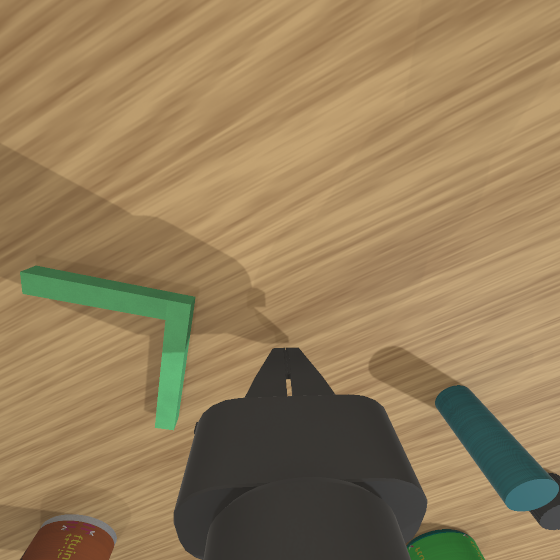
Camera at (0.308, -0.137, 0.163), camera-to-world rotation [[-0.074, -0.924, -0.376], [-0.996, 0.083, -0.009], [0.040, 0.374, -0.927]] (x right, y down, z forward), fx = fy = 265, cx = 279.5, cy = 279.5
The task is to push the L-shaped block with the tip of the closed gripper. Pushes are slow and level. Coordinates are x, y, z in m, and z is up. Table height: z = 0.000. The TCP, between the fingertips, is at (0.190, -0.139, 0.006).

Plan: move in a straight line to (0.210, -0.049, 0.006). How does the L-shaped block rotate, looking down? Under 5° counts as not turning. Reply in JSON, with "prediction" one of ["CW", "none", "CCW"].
{"prediction": "none"}

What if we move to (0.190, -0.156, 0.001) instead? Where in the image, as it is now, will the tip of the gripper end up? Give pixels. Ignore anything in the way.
(308, 343)

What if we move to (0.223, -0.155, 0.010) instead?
(306, 309)

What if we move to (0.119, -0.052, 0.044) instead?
(168, 482)
